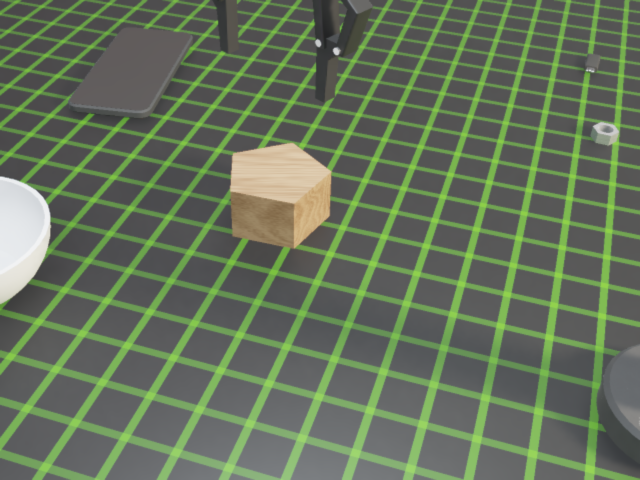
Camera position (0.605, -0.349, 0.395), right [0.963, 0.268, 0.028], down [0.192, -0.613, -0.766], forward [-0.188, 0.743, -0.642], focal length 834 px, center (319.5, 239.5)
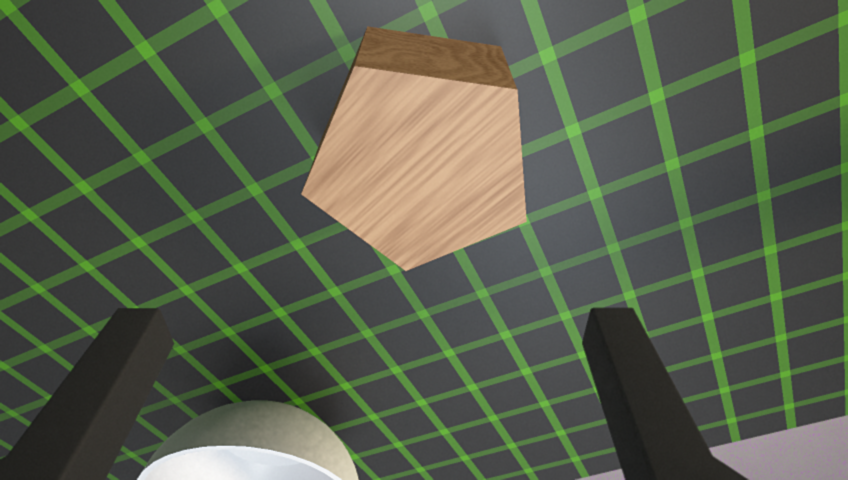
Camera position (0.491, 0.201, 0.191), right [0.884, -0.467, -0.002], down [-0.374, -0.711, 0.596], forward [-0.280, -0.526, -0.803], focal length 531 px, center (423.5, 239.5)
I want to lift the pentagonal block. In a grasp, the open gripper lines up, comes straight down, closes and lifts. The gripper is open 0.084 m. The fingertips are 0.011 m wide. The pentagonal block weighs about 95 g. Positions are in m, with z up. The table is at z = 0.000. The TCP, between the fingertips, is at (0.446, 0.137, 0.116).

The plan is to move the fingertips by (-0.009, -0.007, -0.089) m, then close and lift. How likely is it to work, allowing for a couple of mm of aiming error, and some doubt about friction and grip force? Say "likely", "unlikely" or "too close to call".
unlikely

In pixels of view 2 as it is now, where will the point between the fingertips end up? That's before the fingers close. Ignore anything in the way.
(383, 161)

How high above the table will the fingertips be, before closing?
0.027 m

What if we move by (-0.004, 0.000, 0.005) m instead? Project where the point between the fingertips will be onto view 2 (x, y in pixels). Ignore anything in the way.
(355, 353)

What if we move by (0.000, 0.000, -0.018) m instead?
(382, 270)
